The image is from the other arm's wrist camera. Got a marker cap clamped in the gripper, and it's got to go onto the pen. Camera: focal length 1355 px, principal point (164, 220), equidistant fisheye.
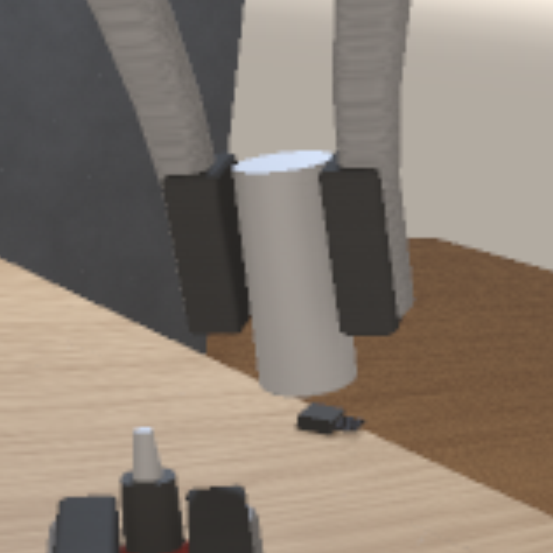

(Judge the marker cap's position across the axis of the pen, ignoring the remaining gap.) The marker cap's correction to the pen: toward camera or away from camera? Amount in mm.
Toward camera, 13.2 mm.
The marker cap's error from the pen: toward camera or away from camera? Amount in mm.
Away from camera, 13.2 mm.
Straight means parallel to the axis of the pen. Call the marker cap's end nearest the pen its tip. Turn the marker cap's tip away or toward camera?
toward
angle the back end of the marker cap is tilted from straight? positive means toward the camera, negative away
+4°
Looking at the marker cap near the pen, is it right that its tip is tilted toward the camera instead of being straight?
No
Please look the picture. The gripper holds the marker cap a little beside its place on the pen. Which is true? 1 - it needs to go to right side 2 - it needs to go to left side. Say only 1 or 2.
2
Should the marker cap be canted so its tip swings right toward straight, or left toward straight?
Left
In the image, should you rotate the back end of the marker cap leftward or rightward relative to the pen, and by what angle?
Rightward, 3°
